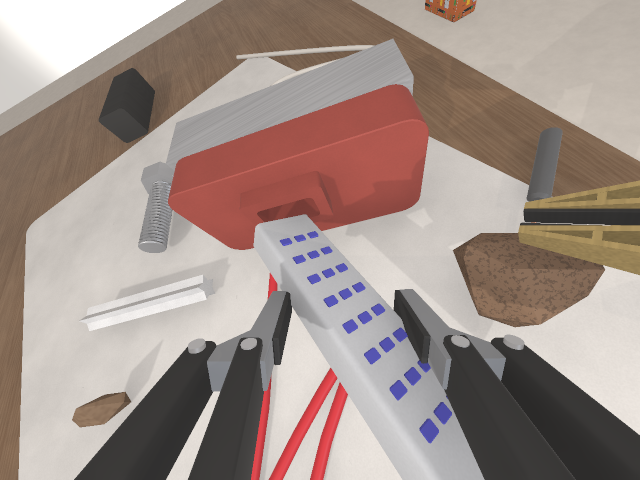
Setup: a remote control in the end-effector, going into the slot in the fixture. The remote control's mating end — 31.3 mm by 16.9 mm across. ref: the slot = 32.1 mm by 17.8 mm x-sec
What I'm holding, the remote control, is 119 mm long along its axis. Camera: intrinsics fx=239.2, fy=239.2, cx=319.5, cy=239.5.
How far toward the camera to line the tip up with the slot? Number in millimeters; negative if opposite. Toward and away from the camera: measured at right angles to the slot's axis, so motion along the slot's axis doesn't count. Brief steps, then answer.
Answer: Tip at (280, 230), slot at (289, 213)
Gap along the axis ≈ 8.0 mm
Pushed straight in, it lands at (280, 218)
Its miss has a component of 4.2 px away from the camera
Scale that way ≈ 1.02 px/mm
Offset = 4.2 / 1.02 = 4.1 mm
So: 4.1
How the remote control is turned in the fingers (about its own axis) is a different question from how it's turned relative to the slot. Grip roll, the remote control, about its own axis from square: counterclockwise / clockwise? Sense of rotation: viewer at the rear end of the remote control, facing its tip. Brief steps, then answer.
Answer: Across its tip, its midline runs from (254, 236) to (303, 224)
Square in the fingers, that would run from (255, 242) to (304, 218)
So it's rolled about 19° clockwise
So: Clockwise
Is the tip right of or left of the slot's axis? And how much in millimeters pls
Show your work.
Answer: Tip at (280, 230), slot at (289, 213)
Gap along the axis ≈ 8.0 mm
Pushed straight in, it lands at (280, 218)
Its miss has a component of 9.2 px left
Scale that way ≈ 1.81 px/mm
Offset = 9.2 / 1.81 = 5.1 mm
So: Left, 5.1 mm
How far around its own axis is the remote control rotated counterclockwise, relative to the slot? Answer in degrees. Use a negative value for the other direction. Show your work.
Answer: Across its tip, its midline runs from (254, 236) to (303, 224)
Matched to the slot, that would run from (259, 247) to (302, 213)
So it's rolled about 37° clockwise
So: -37
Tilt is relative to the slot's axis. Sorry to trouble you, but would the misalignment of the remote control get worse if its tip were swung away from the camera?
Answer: Yes
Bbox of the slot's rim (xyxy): [254, 196, 321, 228]
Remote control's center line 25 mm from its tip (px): (304, 261)
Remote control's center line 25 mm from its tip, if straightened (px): (282, 272)
